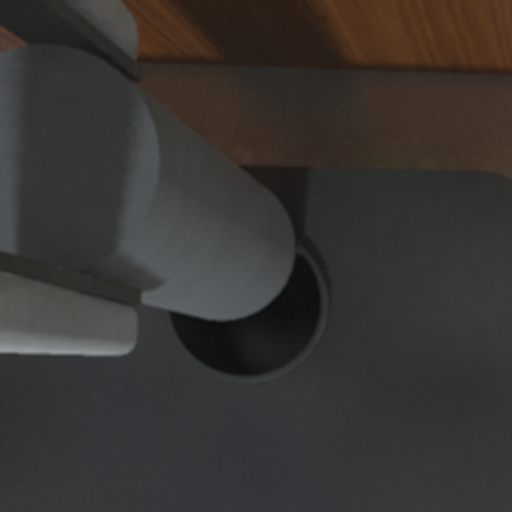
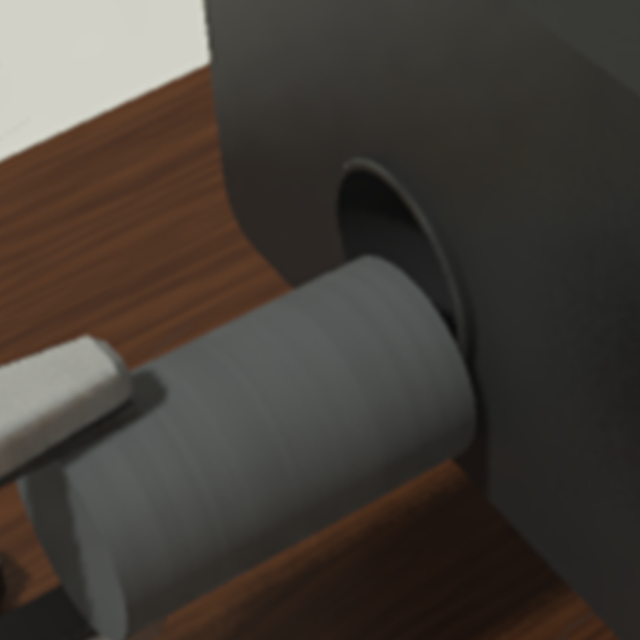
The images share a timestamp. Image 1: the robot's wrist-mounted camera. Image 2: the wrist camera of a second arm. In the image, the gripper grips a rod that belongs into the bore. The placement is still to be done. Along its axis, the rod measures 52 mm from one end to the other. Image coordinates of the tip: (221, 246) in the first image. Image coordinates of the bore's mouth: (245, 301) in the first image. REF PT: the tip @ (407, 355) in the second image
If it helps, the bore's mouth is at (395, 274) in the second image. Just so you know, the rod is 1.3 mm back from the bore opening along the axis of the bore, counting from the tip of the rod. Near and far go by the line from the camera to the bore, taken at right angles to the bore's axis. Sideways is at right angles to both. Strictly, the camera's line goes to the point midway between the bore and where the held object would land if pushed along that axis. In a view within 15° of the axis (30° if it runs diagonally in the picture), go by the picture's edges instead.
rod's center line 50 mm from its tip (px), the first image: (51, 164)
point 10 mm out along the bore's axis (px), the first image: (228, 294)
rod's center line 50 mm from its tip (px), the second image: (77, 529)
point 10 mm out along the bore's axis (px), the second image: (329, 302)
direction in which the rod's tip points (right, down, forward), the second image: [0.85, -0.36, 0.39]
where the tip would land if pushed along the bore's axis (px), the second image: (415, 352)
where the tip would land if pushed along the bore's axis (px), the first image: (223, 248)

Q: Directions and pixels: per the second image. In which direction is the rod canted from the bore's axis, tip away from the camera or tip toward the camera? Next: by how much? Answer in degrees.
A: away, 3.1°

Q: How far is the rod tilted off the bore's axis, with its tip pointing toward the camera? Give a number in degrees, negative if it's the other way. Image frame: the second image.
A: -3.1

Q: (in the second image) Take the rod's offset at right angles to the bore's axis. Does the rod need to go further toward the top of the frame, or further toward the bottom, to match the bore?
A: Further toward the top

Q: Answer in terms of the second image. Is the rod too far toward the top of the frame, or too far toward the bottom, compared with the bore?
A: Too far toward the bottom

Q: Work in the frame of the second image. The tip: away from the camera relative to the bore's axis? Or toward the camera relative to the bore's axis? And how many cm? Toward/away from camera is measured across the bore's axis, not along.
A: away, 0.4 cm
